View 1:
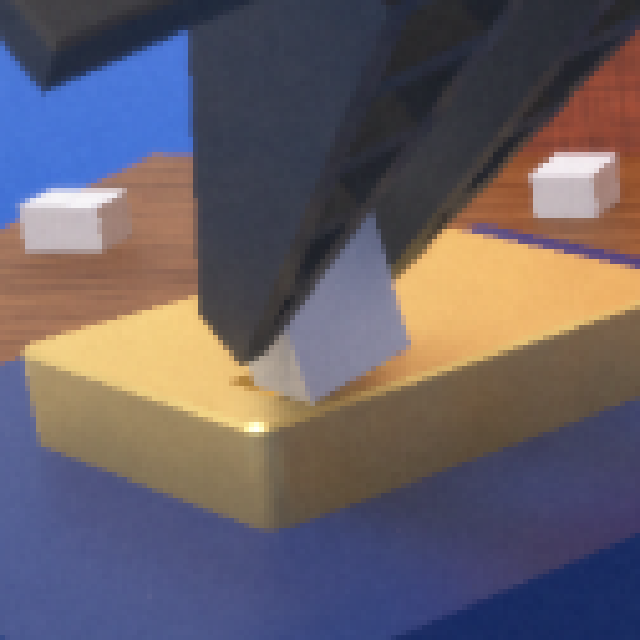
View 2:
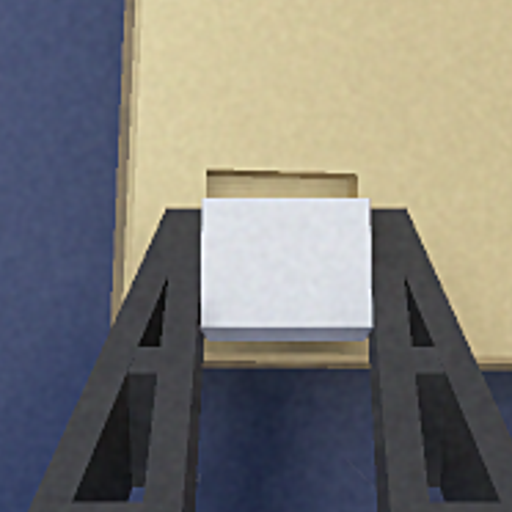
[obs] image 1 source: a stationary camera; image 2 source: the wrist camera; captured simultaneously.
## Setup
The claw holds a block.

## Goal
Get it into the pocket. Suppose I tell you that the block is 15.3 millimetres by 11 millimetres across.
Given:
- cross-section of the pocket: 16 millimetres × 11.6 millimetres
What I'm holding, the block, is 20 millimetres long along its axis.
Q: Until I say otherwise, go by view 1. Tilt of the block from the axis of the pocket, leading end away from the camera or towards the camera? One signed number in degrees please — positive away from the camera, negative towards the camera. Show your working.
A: Leading end at (334, 367)
10 mm back along its center line: (310, 291)
If it were straight, that would be at (323, 285)
The difference has a component of 2.5 px towards the camera
At about 2.29 px/mm, that's 2.5 / 2.29 = 1.1 mm
Its back end leans asin(1.1 / 10) = 6° that way, so its leading end points away from the camera
=> 6

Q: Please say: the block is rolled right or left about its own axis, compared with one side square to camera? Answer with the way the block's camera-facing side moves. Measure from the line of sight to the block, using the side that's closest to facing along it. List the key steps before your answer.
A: Across its leading end, its midline runs from (283, 395) to (383, 339)
Square to the camera, that would run from (270, 385) to (396, 348)
So it's rolled about 31° right
=> right

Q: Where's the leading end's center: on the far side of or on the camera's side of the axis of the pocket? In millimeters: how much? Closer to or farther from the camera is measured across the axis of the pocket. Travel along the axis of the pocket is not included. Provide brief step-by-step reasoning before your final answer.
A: View 1: leading end at (334, 367), pocket at (309, 372)
View 2: leading end at (286, 282), pocket at (282, 230)
Let g be the gap along the axis, d the offset away from view 1's camera, and s the offset to the right in view 1
s ≈ 2.9 mm
In view 1 it looks 0.3 mm out along the axis: 0.95 g + 0.3 d = 0.3
In view 2 it looks -2.3 mm out along the axis: 0.22 g + 0.89 d + 0.39 s = -2.3
Solving: g = 1.7 mm, d = -4.3 mm
=> 4.3 mm to the camera's side

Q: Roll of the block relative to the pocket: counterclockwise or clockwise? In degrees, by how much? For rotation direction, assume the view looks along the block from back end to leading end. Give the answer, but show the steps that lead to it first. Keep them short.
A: Across its leading end, its midline runs from (283, 395) to (383, 339)
Matched to the pocket, that would run from (283, 395) to (383, 339)
So it's rolled about 0°
=> 0°

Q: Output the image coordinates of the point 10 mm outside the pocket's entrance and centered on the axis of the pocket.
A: (298, 292)

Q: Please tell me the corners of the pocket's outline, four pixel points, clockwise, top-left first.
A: (225, 381), (334, 346), (392, 363), (282, 399)

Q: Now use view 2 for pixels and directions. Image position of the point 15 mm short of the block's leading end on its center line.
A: (286, 267)

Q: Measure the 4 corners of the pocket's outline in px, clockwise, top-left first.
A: (206, 169), (357, 173), (359, 292), (204, 289)

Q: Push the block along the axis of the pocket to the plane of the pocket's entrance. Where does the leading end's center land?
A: (283, 283)

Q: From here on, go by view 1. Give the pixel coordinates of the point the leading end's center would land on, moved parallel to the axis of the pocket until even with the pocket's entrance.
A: (335, 379)
